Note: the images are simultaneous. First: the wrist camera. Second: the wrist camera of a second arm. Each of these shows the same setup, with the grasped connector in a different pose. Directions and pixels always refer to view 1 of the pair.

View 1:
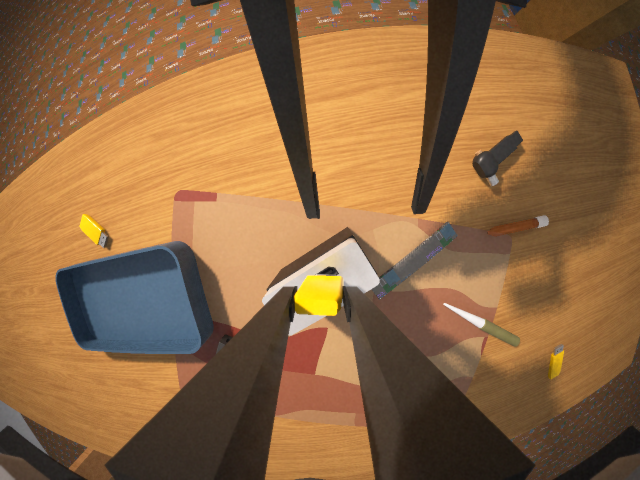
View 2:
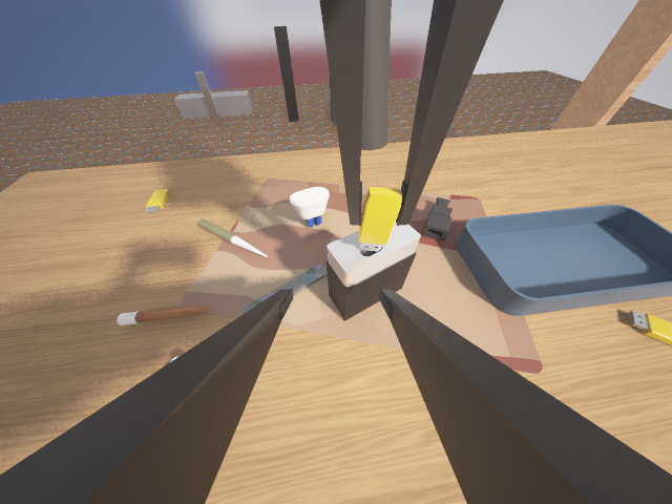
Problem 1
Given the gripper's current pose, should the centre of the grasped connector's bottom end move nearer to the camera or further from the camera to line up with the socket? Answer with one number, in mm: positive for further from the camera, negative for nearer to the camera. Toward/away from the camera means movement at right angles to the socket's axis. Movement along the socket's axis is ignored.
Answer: 0

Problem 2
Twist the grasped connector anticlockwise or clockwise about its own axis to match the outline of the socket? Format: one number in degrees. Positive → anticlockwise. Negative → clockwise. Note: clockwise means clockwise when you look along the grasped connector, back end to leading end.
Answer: 33

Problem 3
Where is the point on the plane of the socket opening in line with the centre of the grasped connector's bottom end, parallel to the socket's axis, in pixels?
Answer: (326, 277)

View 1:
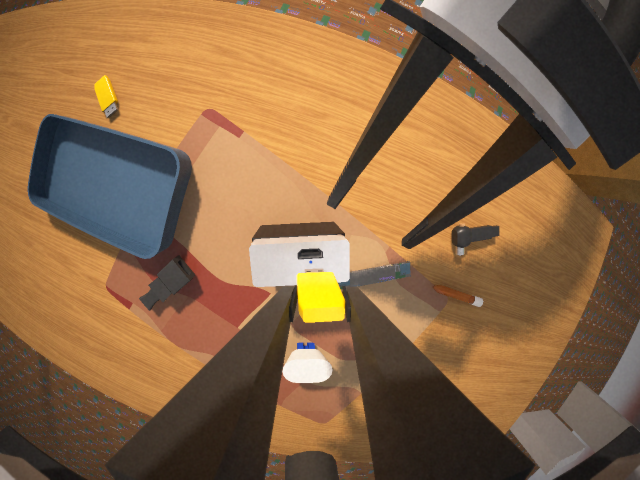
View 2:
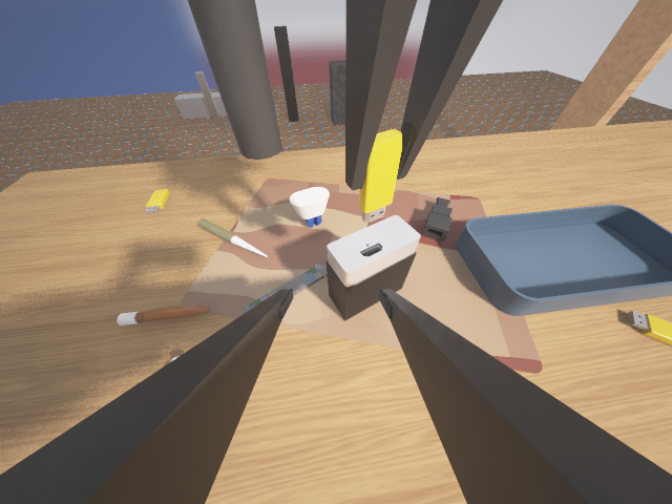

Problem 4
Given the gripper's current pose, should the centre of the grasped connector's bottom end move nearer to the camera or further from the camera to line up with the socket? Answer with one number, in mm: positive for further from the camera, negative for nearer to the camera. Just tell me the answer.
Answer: -3

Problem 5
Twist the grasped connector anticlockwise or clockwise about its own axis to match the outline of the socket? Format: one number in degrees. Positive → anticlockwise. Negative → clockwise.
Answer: 2

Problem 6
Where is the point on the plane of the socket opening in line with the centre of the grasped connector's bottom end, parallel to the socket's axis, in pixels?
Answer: (310, 258)

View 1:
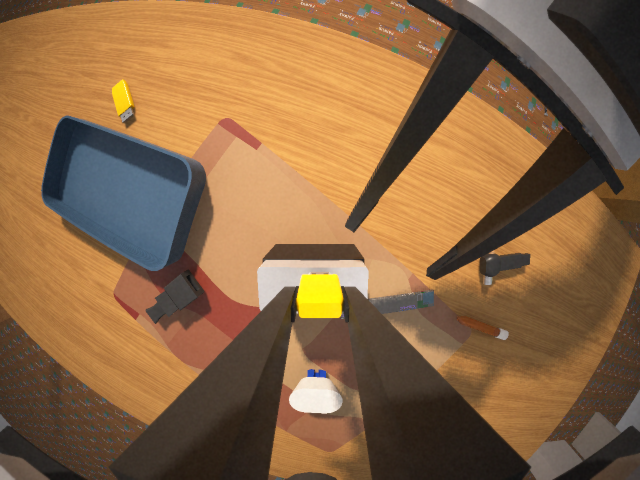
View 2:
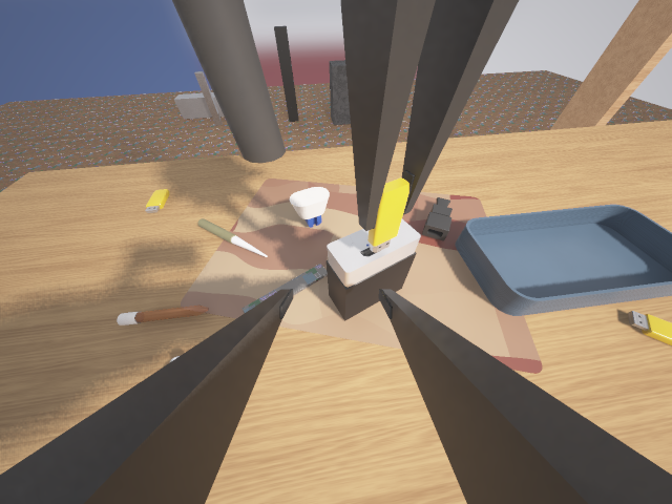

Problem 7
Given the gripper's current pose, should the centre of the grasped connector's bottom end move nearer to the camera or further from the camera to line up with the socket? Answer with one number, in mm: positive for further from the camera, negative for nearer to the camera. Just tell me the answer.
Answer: 5

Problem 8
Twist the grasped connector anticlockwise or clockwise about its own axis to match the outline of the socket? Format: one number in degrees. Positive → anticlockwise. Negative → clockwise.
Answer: 0

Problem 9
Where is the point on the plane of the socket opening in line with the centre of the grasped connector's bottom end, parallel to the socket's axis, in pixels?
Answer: (319, 272)

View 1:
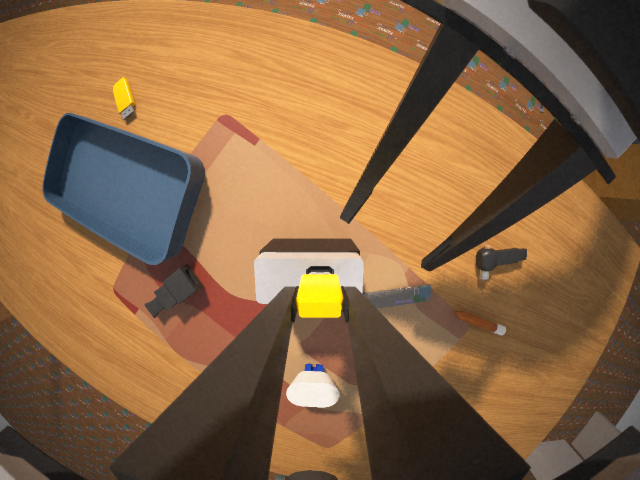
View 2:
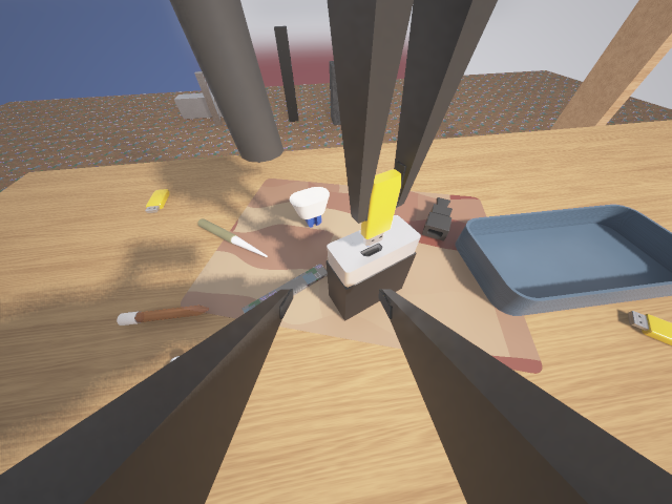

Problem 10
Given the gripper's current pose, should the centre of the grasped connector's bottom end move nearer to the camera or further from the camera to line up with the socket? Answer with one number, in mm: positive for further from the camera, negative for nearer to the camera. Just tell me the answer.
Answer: 0

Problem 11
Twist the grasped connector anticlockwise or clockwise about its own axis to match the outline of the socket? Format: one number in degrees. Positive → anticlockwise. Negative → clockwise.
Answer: 0

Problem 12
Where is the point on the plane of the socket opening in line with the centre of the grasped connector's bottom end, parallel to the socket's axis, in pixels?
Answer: (319, 271)
